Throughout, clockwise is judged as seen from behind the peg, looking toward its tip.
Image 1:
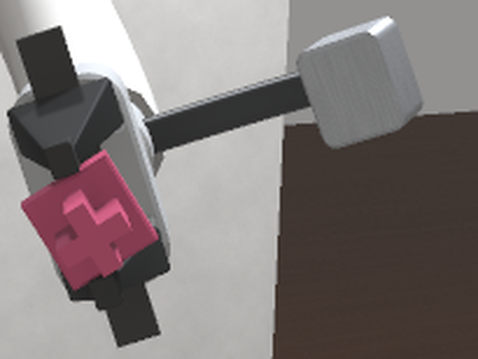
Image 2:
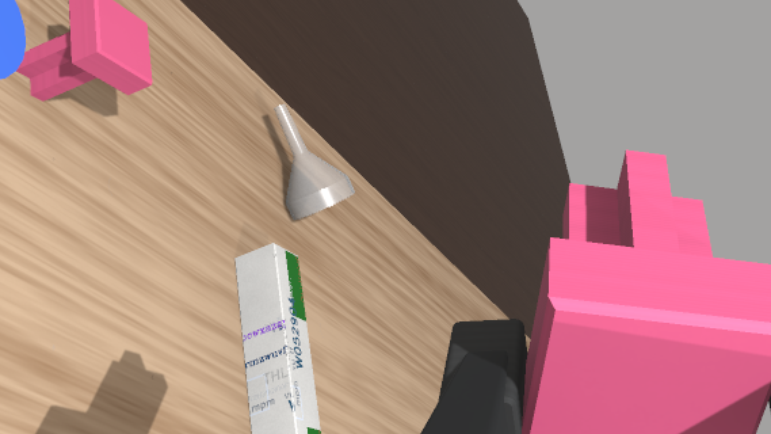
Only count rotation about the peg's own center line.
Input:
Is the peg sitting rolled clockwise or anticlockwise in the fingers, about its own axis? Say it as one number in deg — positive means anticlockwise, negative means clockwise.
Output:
-14
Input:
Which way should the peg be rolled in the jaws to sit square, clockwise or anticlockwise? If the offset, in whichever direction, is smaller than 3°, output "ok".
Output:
Anticlockwise
